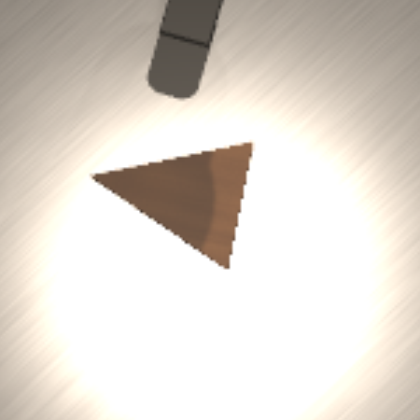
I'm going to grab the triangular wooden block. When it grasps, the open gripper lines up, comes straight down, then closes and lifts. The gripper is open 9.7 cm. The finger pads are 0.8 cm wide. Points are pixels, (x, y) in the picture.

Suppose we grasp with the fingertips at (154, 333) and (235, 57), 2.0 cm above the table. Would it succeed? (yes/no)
no
